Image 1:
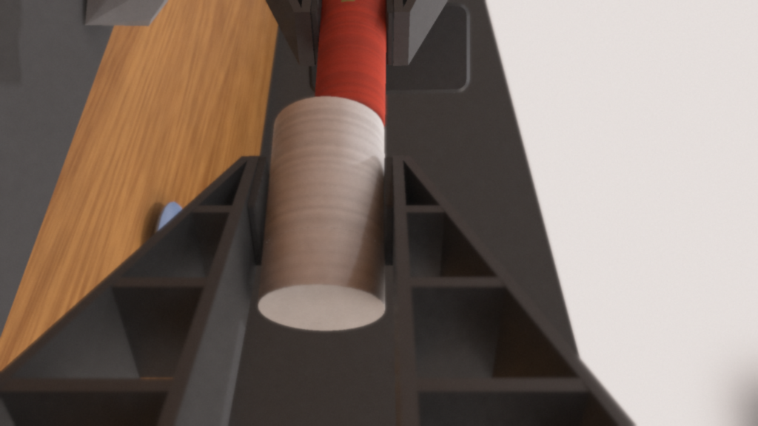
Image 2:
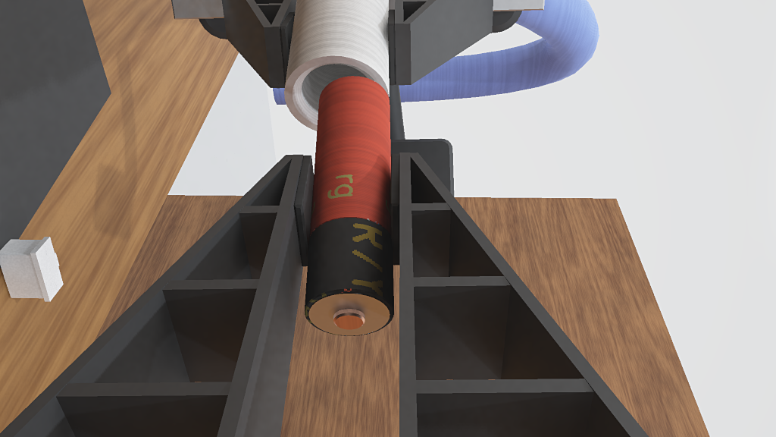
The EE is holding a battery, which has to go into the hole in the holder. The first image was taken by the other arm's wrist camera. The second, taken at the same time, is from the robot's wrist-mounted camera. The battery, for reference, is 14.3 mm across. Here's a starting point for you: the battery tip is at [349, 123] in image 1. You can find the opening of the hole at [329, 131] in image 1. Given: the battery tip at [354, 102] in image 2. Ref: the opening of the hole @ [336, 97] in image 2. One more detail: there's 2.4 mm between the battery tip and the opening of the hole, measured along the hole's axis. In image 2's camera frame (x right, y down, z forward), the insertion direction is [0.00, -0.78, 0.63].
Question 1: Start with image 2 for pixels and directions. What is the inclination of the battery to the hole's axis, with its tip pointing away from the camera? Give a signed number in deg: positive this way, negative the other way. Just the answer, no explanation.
0

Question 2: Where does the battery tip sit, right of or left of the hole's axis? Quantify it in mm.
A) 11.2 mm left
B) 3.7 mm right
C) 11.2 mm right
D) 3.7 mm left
B

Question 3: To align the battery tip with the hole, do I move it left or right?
left

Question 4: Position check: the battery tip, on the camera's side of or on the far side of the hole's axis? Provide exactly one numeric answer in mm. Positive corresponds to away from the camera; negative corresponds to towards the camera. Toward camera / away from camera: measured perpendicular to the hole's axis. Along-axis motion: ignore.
-1.3

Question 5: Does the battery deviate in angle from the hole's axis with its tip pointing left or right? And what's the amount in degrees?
left, 1°
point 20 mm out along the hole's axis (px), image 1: [332, 53]
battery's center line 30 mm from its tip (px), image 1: [353, 13]
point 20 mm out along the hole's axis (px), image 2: [331, 169]
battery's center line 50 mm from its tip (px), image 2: [349, 315]
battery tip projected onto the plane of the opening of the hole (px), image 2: [354, 94]
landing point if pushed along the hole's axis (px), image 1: [348, 133]

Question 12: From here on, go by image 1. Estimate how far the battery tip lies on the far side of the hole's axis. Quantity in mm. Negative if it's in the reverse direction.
0.6
